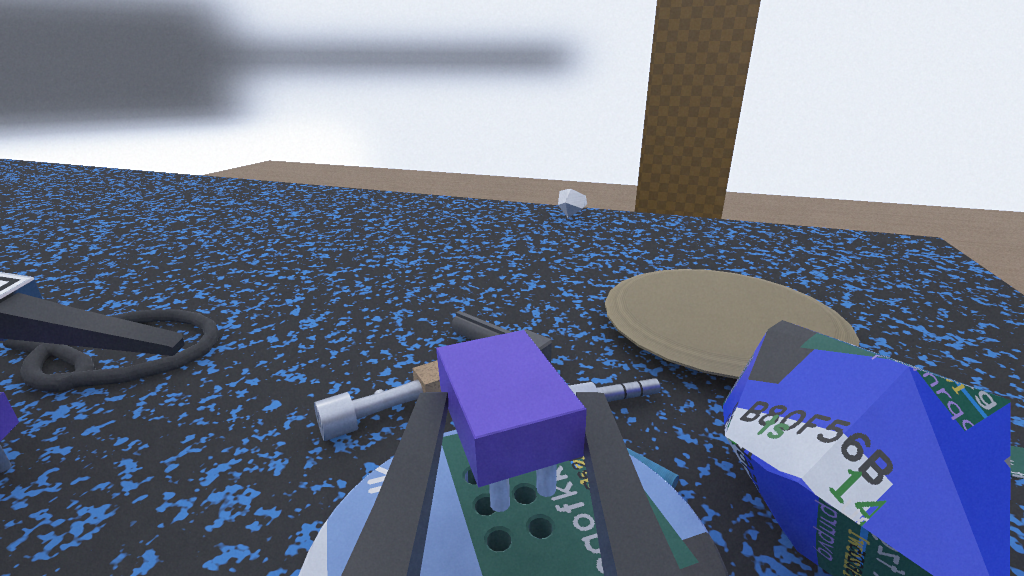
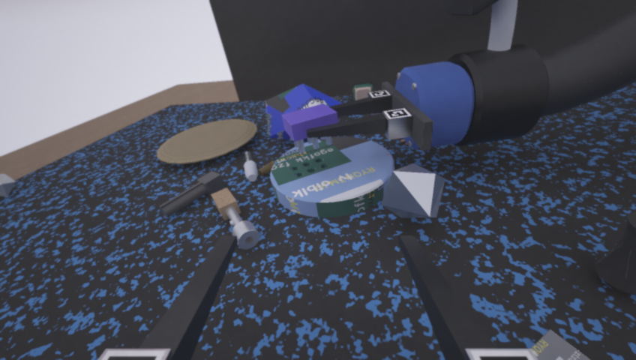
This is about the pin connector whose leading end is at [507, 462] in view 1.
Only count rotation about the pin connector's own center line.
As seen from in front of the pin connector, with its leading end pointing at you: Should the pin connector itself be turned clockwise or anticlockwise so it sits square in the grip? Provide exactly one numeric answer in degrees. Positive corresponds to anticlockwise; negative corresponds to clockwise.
20

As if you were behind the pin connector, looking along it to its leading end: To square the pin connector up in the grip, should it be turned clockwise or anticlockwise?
Clockwise

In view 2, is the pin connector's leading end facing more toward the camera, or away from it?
Away

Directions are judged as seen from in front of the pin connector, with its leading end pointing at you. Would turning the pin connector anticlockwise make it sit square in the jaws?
Yes

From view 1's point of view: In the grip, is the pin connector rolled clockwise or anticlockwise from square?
Anticlockwise
